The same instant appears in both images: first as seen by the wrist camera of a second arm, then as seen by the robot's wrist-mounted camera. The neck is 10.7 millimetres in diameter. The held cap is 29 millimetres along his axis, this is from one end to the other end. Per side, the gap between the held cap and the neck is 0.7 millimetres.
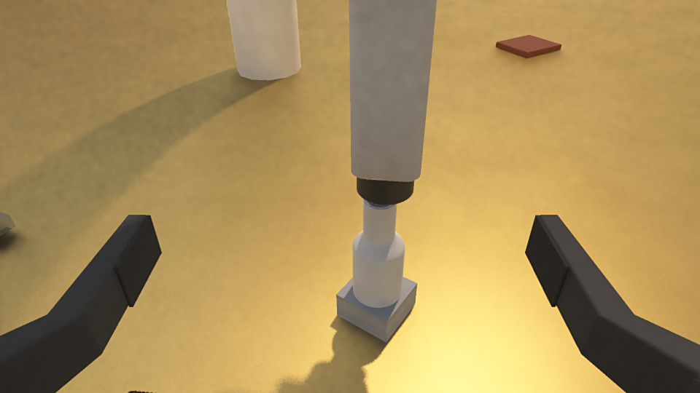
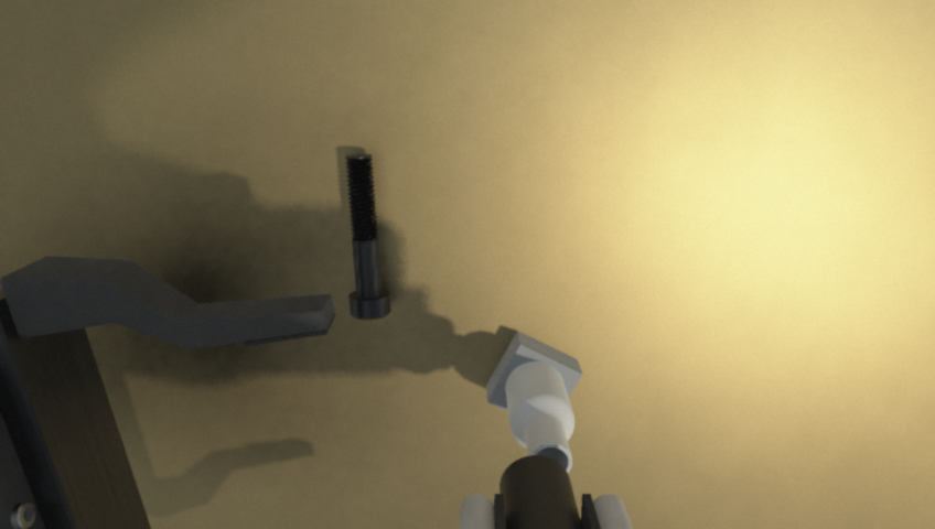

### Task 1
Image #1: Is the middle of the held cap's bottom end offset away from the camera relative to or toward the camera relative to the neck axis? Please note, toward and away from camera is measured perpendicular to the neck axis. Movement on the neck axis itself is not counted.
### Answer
toward
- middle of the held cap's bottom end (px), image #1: (384,188)
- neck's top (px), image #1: (380,198)
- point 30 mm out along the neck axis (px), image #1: (383,110)
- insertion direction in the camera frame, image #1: [0.01, 0.82, 0.58]
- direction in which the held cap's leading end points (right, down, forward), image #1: [0.01, 0.82, 0.58]
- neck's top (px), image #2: (550,462)
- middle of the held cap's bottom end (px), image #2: (534,485)
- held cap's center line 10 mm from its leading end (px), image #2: (539,512)
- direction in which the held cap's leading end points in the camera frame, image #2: [0.00, -0.27, 0.96]
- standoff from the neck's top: 7.1 mm
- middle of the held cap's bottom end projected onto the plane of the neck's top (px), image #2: (532,468)
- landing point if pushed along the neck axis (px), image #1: (384,207)
